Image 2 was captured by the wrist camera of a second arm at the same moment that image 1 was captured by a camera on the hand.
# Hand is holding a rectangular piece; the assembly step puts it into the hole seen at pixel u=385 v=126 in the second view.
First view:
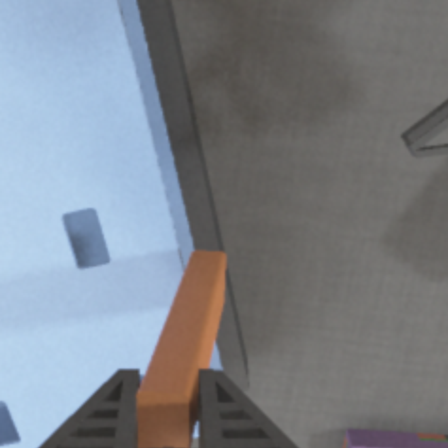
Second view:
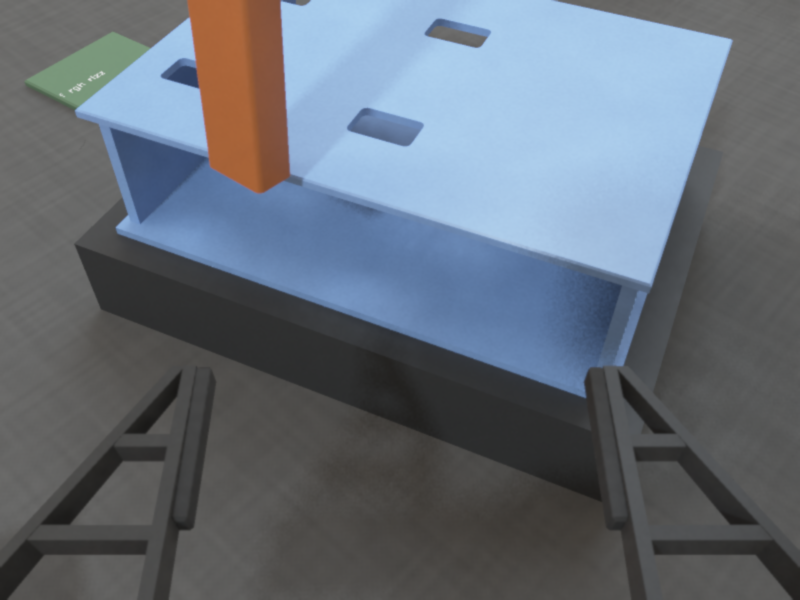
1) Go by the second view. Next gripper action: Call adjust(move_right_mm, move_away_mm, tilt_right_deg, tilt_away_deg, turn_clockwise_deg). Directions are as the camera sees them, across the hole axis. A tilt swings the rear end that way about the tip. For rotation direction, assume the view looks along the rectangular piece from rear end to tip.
adjust(28.4, 16.5, -3, -4, -14)
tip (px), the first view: (207, 278)
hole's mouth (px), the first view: (86, 239)
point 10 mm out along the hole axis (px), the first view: (79, 251)
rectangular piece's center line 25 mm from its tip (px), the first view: (196, 317)
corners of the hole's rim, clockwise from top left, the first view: (59, 214), (95, 206), (111, 262), (77, 270)
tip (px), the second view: (250, 170)
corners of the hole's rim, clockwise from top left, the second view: (363, 106), (426, 123), (408, 148), (344, 129)
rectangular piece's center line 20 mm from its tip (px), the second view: (241, 77)
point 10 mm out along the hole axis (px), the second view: (385, 86)
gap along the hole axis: 3.8 mm
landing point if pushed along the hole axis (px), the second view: (252, 185)
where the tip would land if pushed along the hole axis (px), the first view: (207, 273)
